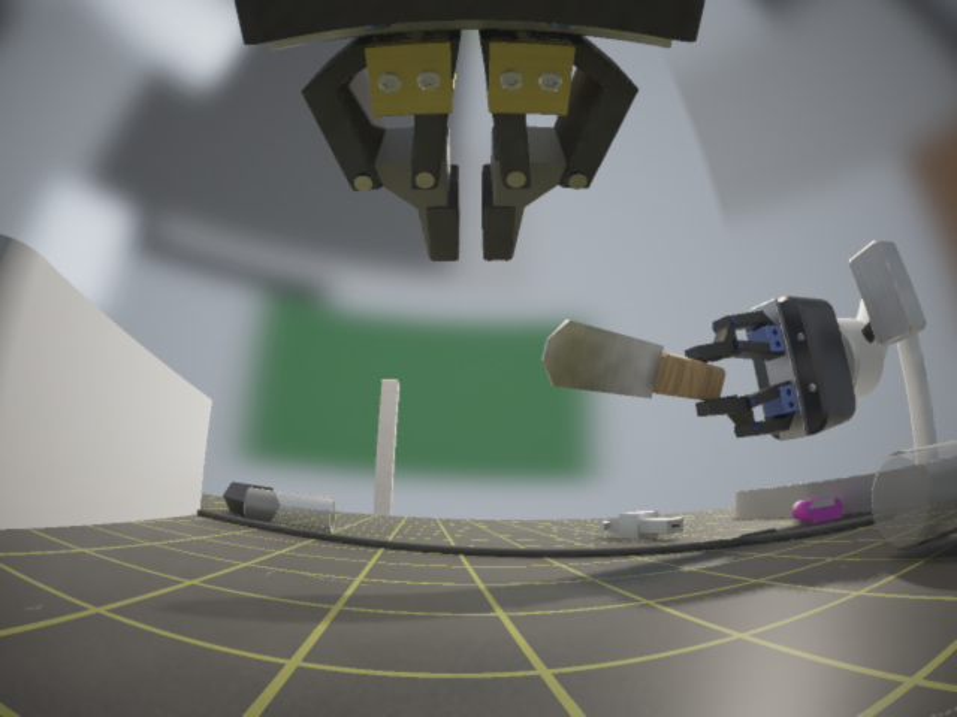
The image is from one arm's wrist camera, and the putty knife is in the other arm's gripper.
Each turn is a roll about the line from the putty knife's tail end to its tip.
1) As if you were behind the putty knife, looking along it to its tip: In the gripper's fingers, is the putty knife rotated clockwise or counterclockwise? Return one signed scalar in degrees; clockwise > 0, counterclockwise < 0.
-27
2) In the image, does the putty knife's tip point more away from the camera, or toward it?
toward
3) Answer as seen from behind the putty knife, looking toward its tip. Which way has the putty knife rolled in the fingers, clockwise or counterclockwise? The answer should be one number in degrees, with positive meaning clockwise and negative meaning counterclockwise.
-27
